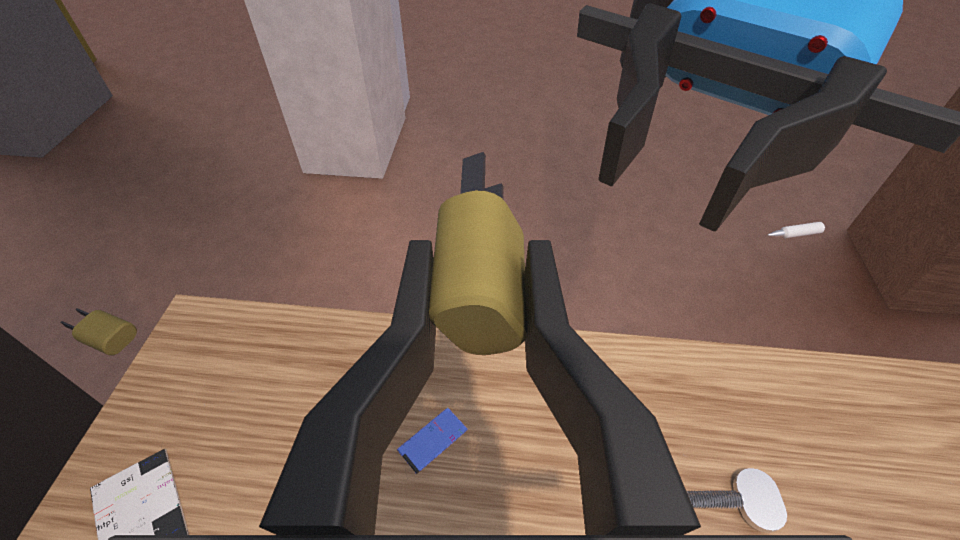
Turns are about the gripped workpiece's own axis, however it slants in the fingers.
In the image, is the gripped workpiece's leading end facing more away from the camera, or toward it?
Away
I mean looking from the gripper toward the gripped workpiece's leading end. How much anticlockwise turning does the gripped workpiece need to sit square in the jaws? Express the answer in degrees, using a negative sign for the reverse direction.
-25
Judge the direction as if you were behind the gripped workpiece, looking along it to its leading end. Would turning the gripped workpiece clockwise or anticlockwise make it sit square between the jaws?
Clockwise
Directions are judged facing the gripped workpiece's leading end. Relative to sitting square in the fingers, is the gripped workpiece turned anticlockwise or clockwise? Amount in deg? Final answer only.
Clockwise, 25°
